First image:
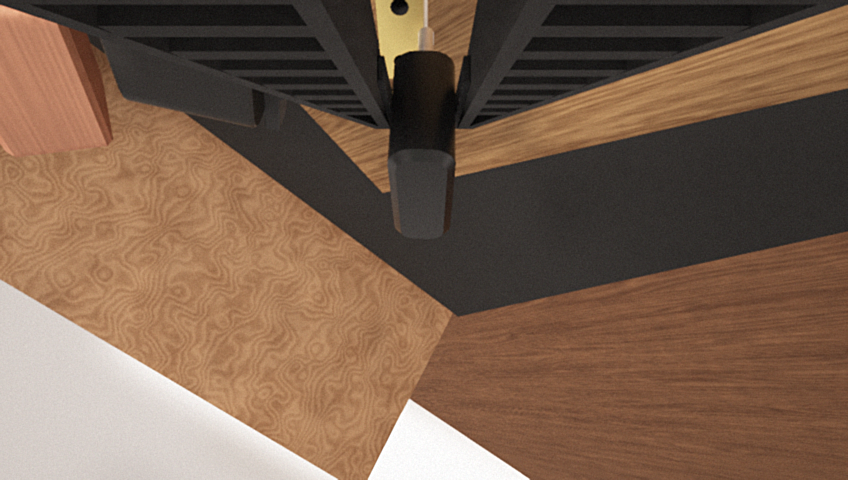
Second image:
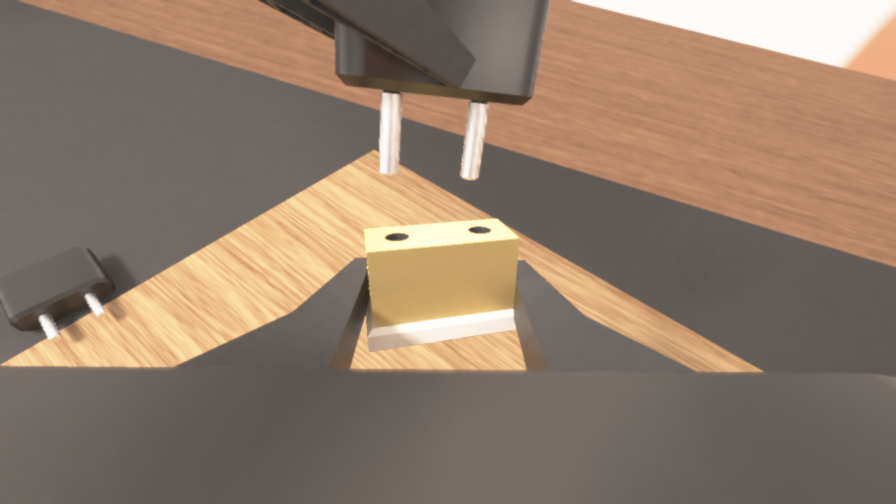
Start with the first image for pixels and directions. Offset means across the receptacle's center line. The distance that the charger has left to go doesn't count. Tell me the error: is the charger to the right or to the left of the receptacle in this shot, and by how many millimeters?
To the right, 8 millimeters
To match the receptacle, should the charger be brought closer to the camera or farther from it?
Farther
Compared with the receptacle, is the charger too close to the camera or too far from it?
Too close
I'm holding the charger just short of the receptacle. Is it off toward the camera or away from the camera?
It's off toward the camera.
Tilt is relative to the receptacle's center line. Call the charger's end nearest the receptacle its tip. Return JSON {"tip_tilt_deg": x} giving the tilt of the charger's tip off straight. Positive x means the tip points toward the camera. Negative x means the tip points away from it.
{"tip_tilt_deg": 6}
